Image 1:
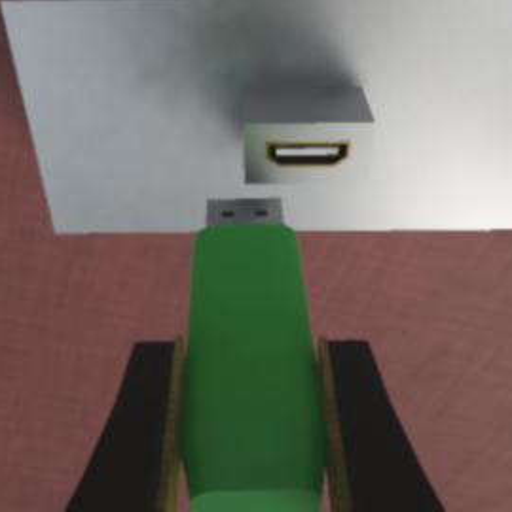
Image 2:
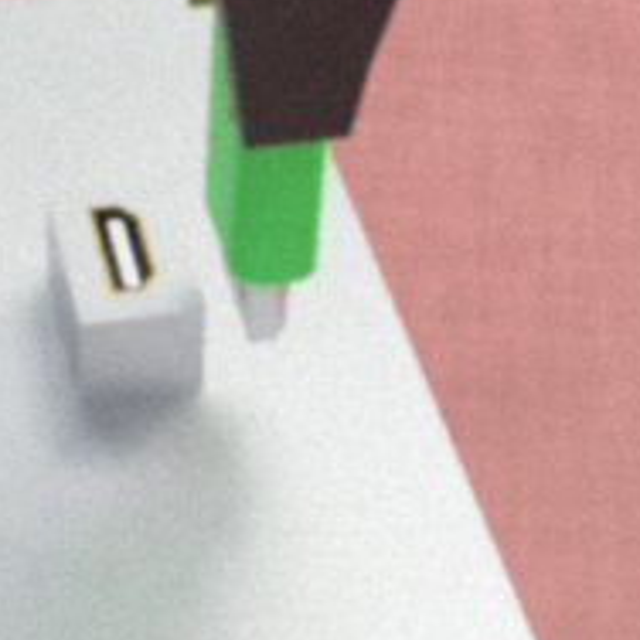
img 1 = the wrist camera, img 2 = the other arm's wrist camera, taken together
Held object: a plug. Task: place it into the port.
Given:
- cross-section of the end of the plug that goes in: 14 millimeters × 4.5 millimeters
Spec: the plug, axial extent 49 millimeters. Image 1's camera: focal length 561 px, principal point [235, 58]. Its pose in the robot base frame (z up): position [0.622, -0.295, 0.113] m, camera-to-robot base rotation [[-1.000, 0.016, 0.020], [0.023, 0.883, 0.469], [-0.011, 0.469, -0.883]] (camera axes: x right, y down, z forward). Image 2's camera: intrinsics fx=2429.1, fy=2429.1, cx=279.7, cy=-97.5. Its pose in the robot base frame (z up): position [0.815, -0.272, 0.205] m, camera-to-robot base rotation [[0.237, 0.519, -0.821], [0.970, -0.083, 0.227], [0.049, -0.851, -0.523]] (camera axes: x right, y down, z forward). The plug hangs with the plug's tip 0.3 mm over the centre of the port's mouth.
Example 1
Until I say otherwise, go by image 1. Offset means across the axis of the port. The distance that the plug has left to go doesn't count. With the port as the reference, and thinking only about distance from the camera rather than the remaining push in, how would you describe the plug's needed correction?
Closer to the camera
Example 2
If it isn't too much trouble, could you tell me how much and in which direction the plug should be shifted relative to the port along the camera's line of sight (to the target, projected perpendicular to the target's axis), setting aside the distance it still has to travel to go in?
11.2 mm toward the camera
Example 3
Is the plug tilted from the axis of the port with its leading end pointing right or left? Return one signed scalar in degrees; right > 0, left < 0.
-1
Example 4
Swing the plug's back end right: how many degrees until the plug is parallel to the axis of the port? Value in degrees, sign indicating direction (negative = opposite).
-1
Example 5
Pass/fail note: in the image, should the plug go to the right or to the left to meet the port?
To the right
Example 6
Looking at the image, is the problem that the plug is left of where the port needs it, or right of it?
It's left of it.
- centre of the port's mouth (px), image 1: [307, 154]
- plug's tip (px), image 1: [244, 206]
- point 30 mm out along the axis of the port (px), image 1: [330, 292]
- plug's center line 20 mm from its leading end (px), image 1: [247, 295]
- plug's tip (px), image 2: [254, 301]
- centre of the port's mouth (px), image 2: [123, 247]
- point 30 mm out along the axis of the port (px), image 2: [128, 22]
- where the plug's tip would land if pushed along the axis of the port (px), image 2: [254, 303]
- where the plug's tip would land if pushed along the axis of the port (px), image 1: [244, 205]
